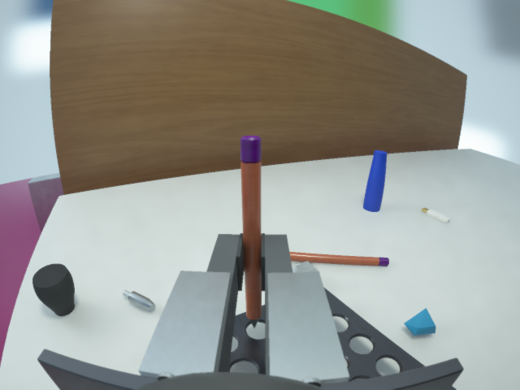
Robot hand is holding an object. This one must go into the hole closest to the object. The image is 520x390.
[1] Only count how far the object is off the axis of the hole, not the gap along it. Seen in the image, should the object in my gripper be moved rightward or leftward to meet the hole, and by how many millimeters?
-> Rightward, 2.9 mm
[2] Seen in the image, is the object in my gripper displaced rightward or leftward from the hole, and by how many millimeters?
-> Leftward, 2.9 mm
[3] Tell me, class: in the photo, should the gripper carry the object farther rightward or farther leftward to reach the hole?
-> It should carry it farther rightward.
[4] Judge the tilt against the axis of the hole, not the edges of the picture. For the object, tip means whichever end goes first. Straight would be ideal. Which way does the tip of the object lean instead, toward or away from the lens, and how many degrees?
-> Toward the lens, 3°
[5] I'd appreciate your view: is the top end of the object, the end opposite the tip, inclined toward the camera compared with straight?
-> No
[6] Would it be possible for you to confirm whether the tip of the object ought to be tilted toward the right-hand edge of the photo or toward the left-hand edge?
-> It ought to be tilted toward the left-hand edge.
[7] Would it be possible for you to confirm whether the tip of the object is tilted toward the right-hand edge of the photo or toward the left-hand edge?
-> It is tilted toward the right-hand edge.
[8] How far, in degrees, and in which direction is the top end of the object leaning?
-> 2° to the left
